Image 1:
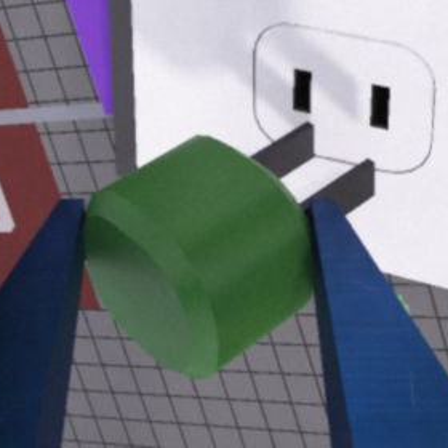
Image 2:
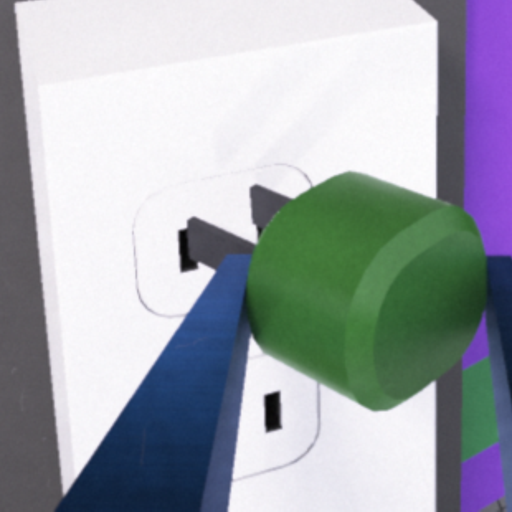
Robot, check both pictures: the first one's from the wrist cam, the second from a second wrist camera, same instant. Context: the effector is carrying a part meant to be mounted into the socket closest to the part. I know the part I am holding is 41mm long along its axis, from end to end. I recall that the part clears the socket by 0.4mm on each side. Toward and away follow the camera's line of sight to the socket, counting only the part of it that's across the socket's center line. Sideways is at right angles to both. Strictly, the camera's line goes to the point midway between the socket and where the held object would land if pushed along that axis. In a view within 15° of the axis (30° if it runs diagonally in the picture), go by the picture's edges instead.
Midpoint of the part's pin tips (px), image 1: (342, 156)
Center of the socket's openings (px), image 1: (340, 99)
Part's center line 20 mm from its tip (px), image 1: (248, 217)
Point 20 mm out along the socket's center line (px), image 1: (303, 170)
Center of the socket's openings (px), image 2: (227, 241)
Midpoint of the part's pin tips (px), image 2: (222, 219)
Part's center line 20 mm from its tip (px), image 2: (315, 261)
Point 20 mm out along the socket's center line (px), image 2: (262, 314)
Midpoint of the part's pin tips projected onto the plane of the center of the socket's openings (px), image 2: (214, 203)
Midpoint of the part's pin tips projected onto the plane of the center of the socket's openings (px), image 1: (350, 139)
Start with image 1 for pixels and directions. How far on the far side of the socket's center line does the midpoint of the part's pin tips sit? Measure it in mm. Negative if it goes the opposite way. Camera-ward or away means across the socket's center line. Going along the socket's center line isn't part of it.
+6.1
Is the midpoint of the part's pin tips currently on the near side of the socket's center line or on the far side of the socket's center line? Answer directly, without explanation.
Far side
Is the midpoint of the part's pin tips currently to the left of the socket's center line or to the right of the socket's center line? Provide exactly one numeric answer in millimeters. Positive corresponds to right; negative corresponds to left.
+4.2
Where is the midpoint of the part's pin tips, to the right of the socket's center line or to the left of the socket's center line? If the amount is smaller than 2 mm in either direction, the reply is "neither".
Right
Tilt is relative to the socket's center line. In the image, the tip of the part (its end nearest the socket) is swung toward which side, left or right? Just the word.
right
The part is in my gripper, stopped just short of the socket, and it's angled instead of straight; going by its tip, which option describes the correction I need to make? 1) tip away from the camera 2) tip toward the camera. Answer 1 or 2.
1
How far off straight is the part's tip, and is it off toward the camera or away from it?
14.1°, toward the camera
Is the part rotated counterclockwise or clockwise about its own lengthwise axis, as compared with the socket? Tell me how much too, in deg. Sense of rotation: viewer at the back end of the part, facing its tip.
0.0°
